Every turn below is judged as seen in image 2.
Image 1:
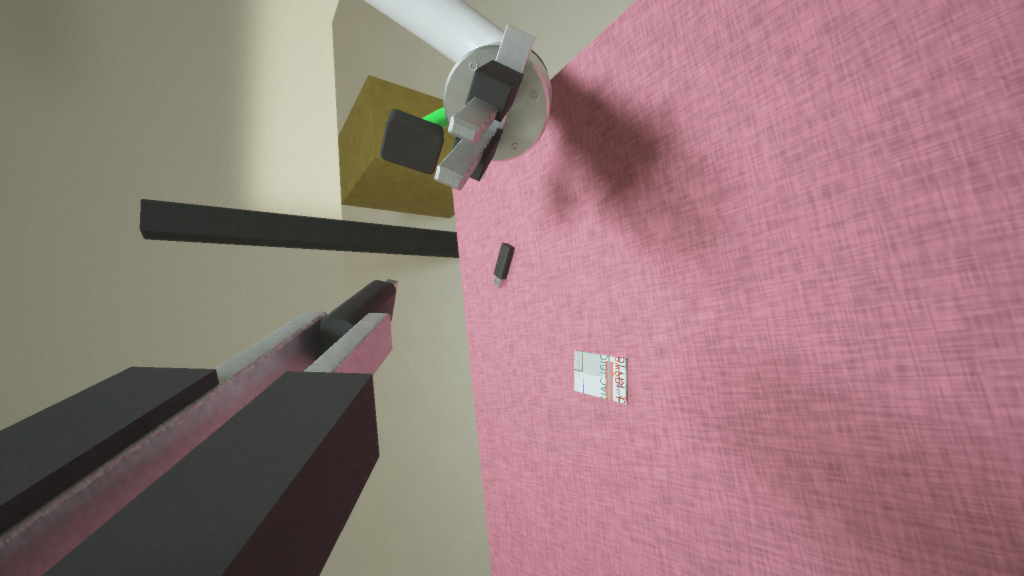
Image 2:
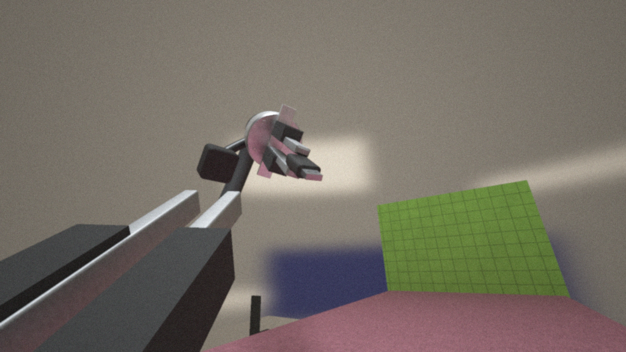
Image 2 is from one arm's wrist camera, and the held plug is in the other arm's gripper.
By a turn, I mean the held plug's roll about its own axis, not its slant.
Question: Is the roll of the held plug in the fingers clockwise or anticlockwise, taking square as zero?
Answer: Anticlockwise
